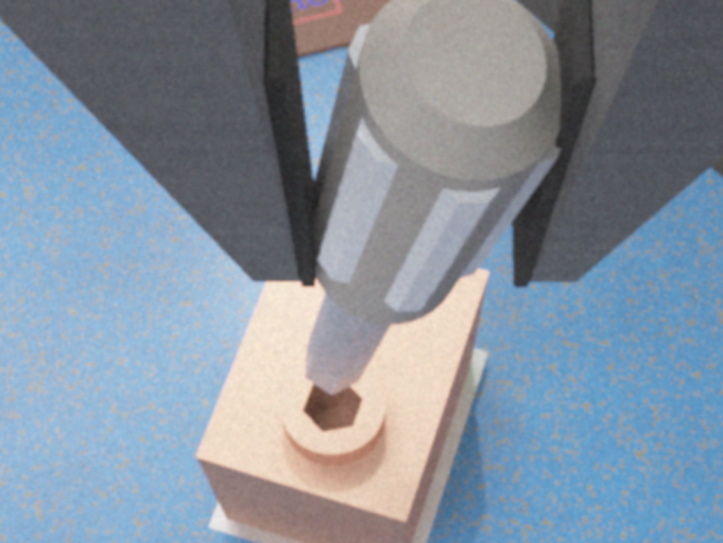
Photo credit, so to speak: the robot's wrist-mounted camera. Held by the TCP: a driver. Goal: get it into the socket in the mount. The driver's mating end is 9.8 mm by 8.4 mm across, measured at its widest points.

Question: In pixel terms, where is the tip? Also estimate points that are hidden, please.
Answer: (331, 365)
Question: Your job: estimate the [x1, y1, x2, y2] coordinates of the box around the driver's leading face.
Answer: [308, 341, 354, 390]
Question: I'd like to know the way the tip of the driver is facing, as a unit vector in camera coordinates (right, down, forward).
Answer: [-0.19, 0.16, 0.97]
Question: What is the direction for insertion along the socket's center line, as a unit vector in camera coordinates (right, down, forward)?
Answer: [0.00, 0.30, 0.96]
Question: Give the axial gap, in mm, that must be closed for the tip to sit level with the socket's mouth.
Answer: 16.3 mm
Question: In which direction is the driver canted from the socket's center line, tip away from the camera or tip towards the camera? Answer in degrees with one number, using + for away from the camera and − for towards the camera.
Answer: +9
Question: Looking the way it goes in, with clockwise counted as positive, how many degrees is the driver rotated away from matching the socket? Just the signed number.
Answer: -18
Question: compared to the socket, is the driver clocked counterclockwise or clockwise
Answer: counterclockwise
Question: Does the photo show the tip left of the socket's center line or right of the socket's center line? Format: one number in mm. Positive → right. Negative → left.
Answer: +0.5
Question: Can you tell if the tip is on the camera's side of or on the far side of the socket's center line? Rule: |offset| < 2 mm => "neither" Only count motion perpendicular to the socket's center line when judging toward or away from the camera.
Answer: neither
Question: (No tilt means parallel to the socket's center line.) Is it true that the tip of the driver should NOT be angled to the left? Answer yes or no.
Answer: yes
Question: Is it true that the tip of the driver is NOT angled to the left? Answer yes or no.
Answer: no
